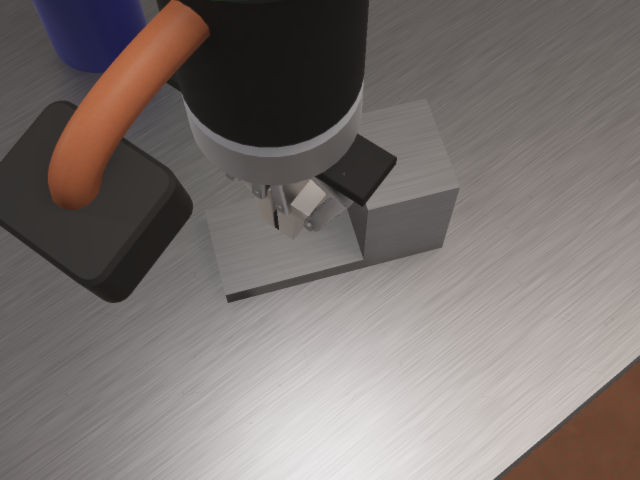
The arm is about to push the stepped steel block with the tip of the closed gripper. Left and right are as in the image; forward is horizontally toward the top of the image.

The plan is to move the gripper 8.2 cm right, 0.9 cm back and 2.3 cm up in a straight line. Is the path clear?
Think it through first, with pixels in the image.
Path of the gripper's tip: (286, 217) to (470, 212)
Height above the table: 6.6 cm to 8.8 cm
Nothing is in the way.
Answer: Yes
